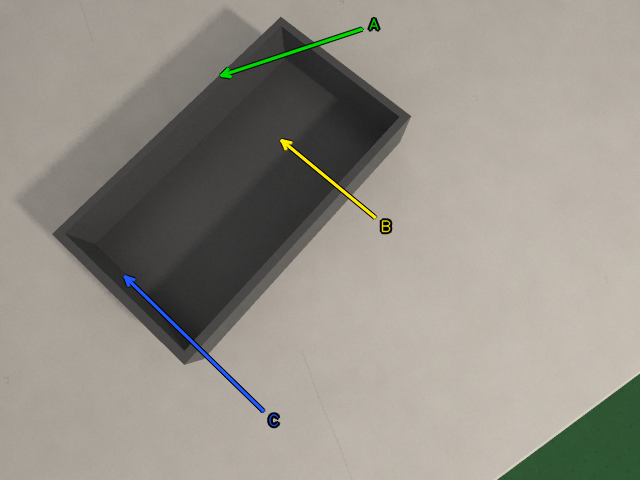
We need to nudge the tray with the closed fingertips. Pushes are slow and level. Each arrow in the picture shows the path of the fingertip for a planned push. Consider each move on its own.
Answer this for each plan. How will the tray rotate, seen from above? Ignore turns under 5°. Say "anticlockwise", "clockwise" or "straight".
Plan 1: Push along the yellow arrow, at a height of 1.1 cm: anticlockwise
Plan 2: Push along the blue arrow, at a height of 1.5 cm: clockwise
